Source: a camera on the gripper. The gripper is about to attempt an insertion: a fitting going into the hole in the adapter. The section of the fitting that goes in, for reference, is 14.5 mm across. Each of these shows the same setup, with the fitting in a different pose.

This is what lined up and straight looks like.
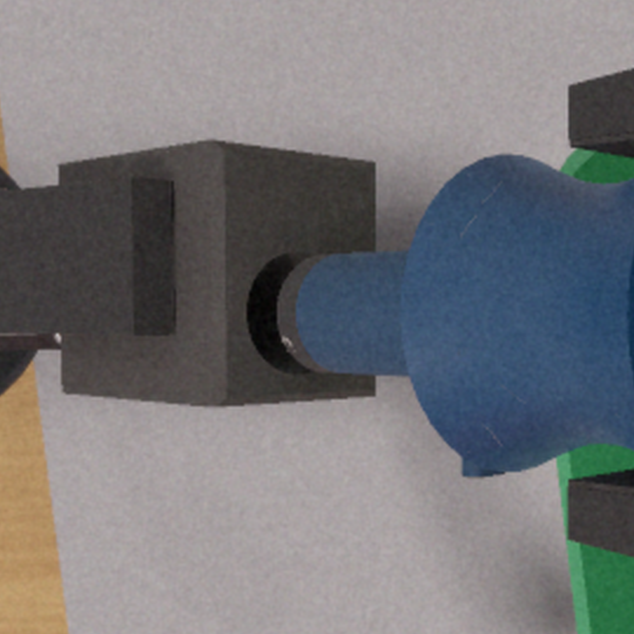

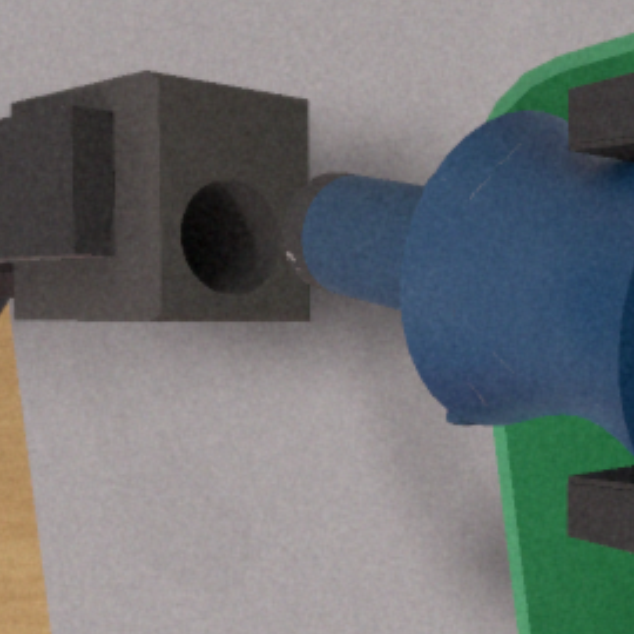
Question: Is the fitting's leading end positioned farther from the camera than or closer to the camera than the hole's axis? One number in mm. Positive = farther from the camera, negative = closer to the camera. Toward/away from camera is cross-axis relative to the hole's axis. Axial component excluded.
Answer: 0.1
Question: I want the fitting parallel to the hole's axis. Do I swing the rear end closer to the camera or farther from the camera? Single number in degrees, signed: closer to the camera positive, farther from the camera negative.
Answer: -2
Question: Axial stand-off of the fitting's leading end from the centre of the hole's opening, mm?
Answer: 20.5 mm

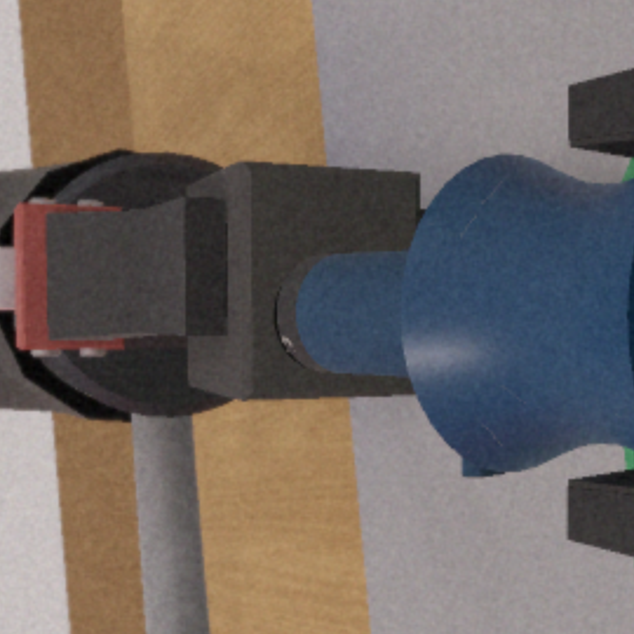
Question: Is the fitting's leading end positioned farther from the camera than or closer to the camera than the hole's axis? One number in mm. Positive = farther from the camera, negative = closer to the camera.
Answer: -5.3
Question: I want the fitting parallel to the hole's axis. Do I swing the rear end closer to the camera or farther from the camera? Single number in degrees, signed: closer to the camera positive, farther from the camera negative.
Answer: 21
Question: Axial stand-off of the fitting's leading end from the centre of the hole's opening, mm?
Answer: 14.4 mm

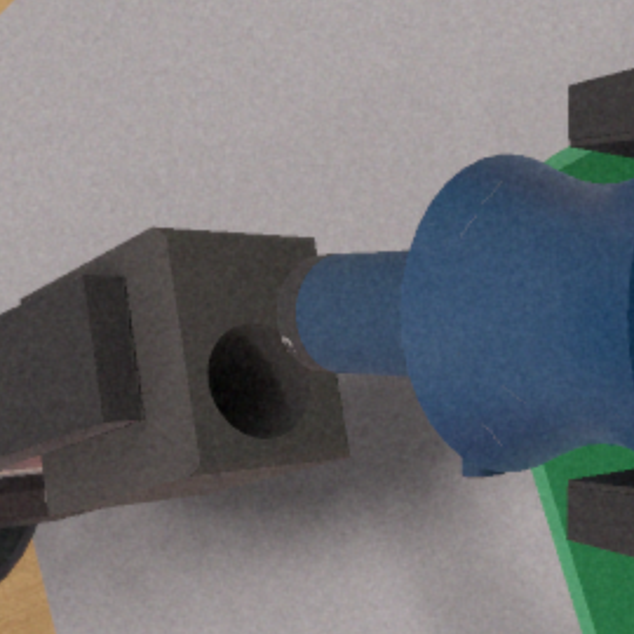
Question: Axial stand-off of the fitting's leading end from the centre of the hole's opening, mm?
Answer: 14.8 mm

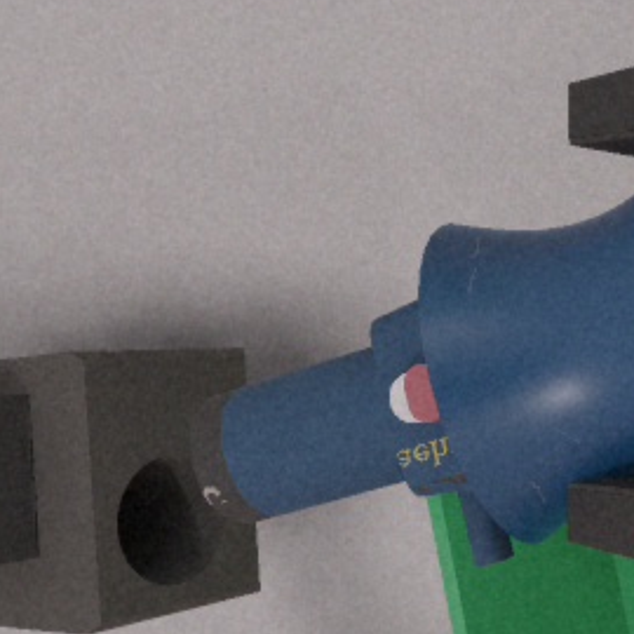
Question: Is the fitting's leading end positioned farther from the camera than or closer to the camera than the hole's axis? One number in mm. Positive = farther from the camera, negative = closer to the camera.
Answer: -4.8
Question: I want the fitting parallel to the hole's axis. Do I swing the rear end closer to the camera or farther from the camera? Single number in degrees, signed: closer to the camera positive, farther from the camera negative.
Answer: 14
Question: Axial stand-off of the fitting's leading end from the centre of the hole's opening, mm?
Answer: 15.4 mm

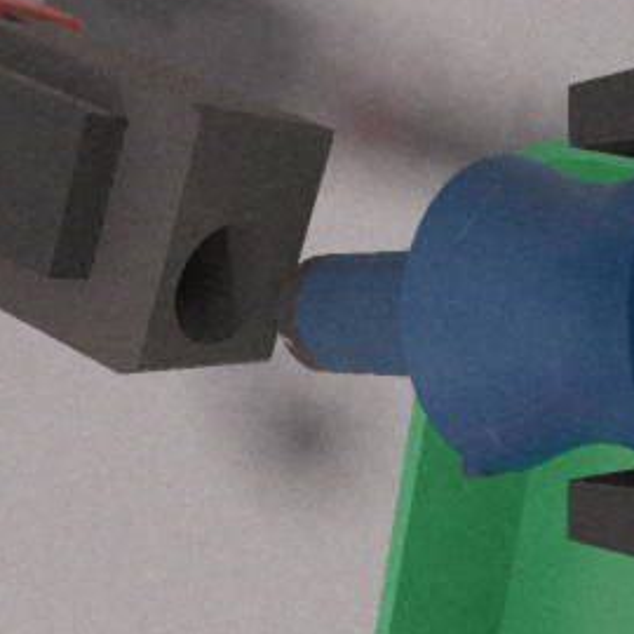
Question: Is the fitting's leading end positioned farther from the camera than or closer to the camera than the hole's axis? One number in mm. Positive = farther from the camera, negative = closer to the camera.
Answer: 8.0
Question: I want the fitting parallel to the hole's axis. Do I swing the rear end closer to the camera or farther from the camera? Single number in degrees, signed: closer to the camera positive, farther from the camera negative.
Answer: -21
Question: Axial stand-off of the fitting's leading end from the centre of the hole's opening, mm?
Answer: 8.7 mm

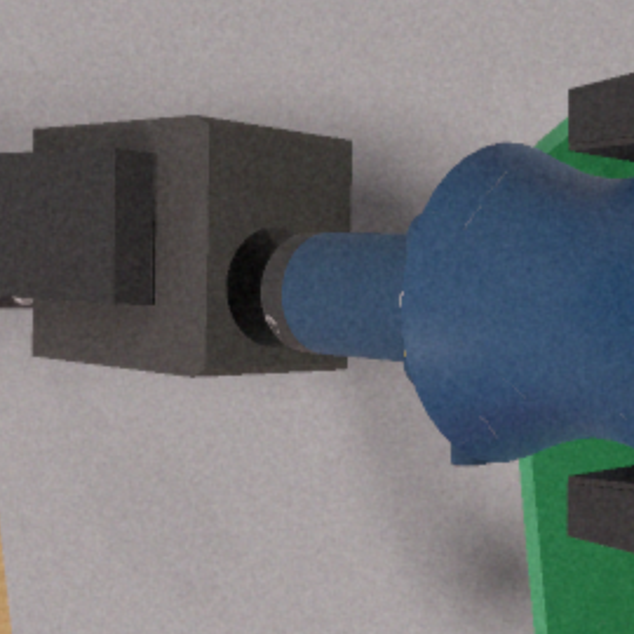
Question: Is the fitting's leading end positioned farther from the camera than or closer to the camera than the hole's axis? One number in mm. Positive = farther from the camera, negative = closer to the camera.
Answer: -3.7
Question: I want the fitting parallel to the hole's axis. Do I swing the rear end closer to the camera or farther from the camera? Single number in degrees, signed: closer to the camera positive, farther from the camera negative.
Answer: 0
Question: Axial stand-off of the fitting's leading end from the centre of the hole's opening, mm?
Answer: 10.2 mm

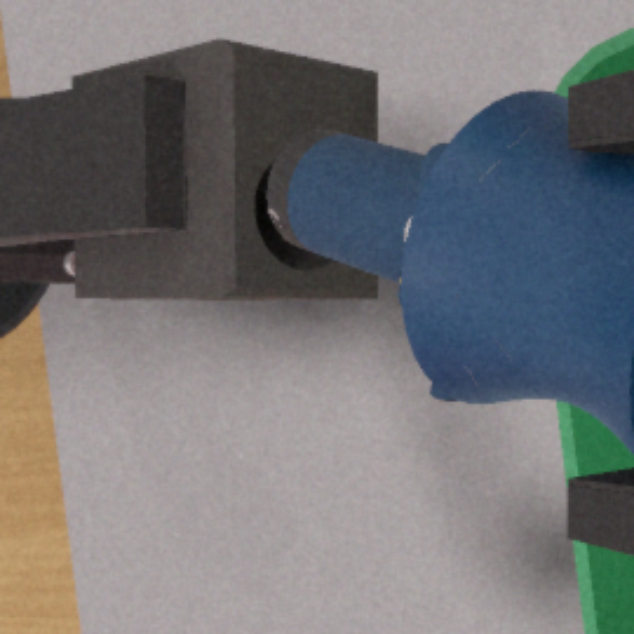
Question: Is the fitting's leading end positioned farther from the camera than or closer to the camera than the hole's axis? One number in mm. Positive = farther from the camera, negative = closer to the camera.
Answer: -6.9
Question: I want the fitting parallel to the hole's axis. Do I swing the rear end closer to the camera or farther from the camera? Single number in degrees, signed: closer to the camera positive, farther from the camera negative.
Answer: 1
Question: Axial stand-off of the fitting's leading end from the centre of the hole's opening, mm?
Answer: 11.3 mm
